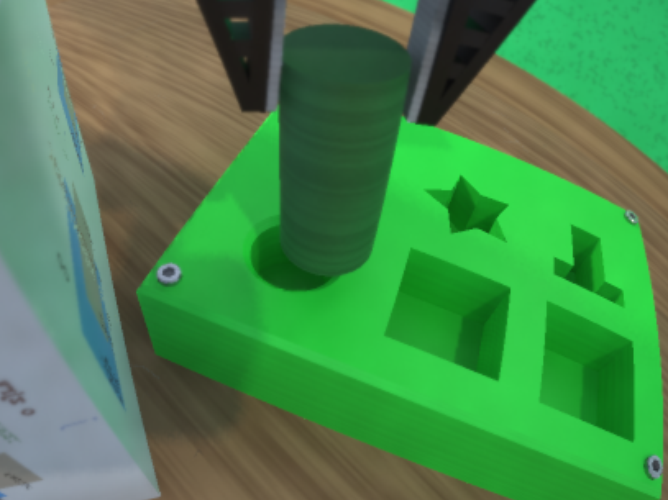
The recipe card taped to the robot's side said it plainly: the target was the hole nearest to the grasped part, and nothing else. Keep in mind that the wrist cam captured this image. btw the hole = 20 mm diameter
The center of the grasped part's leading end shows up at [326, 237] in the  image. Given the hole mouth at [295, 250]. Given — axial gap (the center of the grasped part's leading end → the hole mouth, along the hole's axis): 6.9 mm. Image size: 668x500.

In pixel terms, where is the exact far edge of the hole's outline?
[301, 219]
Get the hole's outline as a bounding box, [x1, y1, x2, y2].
[250, 218, 339, 286]
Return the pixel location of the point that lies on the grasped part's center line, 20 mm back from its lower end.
[335, 164]
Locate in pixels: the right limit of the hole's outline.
[339, 258]
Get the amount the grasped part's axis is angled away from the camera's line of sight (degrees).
41
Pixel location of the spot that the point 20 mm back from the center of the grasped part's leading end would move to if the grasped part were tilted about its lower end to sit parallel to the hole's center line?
[340, 161]
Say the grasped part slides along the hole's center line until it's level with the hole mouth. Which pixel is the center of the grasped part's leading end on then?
[322, 259]
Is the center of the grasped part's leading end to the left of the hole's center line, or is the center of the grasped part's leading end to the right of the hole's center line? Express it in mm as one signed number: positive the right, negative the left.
6
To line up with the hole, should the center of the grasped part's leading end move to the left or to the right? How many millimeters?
6 mm left
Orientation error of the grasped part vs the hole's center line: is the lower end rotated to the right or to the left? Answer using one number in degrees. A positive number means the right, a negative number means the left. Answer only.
3
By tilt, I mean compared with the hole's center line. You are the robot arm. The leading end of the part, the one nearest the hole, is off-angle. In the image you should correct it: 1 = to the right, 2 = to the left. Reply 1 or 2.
2
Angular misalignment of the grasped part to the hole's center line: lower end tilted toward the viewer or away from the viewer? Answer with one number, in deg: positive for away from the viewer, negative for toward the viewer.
3
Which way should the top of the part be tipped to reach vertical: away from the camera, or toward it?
away
